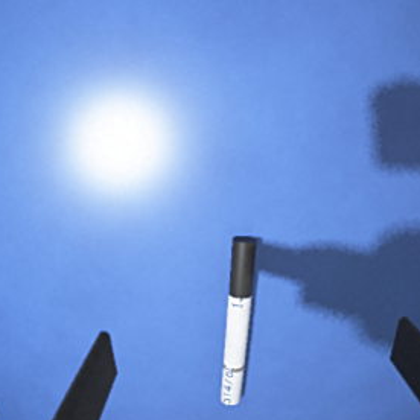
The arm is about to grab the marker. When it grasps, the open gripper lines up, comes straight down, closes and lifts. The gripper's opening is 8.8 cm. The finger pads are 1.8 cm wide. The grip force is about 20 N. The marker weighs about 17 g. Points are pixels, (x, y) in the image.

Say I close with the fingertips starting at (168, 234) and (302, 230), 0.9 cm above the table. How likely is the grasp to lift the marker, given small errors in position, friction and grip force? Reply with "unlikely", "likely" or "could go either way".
could go either way
